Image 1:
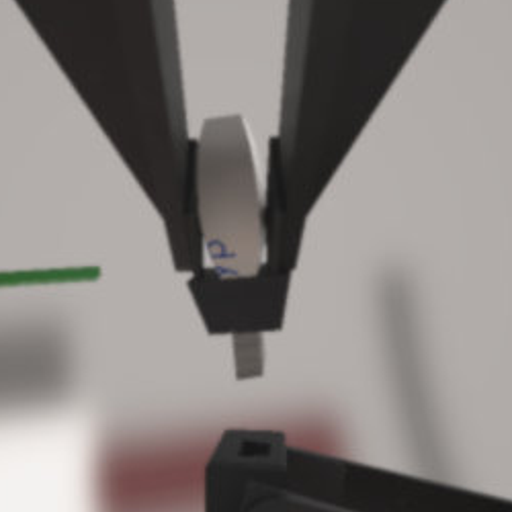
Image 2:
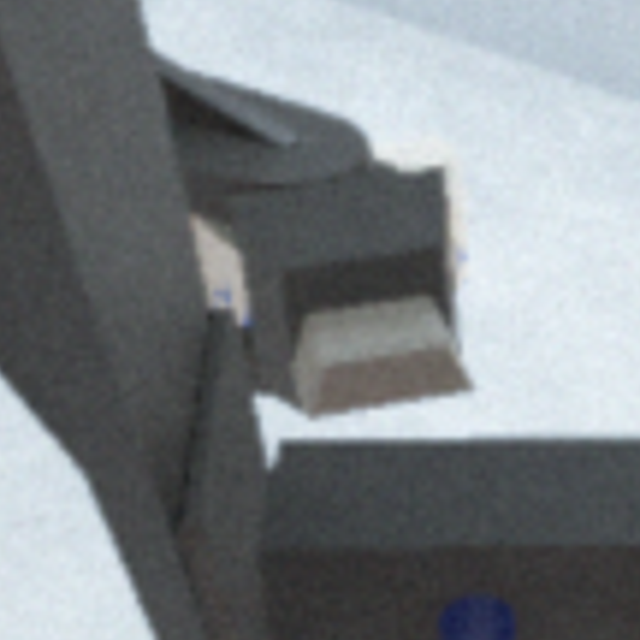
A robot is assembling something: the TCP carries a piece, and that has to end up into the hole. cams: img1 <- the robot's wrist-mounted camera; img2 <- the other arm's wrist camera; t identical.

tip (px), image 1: x=252, y=368
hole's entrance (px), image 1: x=254, y=447
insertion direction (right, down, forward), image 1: [-0.01, 0.99, -0.11]
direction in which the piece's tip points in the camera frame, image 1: [0.11, 0.99, 0.12]
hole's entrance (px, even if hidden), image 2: x=480, y=506
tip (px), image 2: x=390, y=380
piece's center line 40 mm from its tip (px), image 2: x=331, y=230
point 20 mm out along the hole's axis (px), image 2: x=483, y=384
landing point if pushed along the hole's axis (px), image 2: x=376, y=509
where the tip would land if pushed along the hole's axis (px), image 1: x=251, y=456
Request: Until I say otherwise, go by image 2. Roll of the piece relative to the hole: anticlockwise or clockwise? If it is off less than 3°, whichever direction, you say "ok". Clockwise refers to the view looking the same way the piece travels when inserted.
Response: ok
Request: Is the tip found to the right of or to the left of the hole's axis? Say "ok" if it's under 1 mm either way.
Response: left
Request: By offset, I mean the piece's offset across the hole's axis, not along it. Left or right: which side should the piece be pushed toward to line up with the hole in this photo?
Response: right
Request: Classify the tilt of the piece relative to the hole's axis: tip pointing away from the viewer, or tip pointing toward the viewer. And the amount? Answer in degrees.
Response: toward, 6°
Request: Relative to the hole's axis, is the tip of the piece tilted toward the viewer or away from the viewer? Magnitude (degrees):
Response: toward, 6°
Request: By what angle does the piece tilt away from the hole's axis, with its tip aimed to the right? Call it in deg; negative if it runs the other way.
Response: 13
